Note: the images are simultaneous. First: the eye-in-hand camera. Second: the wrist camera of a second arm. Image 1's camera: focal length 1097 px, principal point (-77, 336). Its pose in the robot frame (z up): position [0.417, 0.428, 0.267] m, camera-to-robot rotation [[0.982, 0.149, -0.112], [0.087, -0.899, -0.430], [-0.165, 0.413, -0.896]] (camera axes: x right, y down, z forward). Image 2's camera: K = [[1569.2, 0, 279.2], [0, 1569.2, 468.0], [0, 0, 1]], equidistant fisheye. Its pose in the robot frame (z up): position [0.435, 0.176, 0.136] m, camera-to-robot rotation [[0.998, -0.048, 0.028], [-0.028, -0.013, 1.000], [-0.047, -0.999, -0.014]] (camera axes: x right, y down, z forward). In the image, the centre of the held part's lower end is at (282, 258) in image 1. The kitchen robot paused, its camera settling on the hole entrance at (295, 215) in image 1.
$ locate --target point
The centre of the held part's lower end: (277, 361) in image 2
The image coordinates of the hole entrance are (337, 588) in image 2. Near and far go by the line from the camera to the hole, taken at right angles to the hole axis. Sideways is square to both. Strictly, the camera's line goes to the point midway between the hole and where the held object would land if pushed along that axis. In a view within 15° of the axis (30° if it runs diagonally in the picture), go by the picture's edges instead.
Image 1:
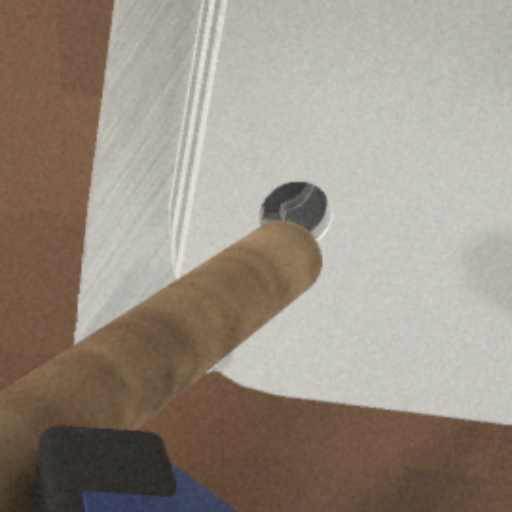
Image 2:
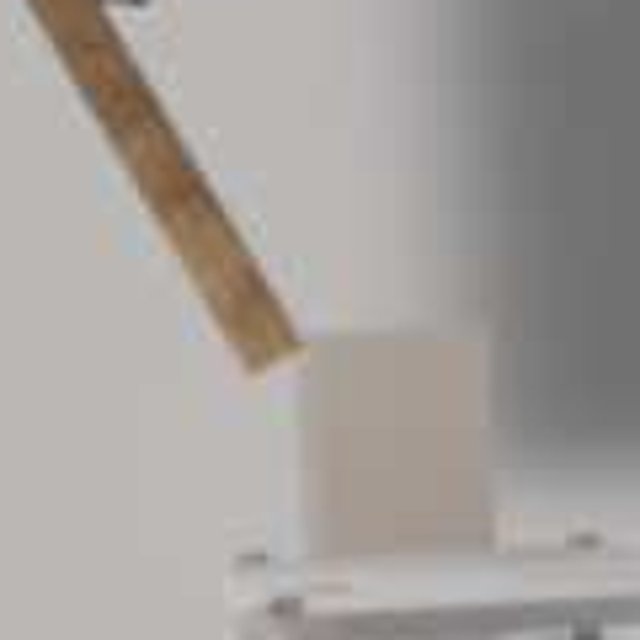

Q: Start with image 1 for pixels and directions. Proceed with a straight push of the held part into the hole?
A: No. Tilt the held part's rear end 24.1° to the right and 14.7° further from the camera, pivoting on its tip. Roll it 21.1° anticlockwise, as seen from its rear end. Move the held part 3 mm to the right and 7 mm further from the camera. Then slide it straight in.
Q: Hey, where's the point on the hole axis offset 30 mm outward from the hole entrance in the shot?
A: (332, 298)
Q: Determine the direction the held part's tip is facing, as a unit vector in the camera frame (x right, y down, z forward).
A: [0.61, -0.32, 0.73]
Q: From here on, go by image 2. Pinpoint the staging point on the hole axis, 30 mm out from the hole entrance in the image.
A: (327, 361)
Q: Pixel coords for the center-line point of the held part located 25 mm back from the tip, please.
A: (182, 202)
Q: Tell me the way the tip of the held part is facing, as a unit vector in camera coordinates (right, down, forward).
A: [0.51, 0.86, 0.05]
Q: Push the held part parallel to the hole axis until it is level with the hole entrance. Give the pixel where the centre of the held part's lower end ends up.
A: (287, 587)
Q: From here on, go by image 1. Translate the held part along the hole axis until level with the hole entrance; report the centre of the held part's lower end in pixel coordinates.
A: (254, 180)
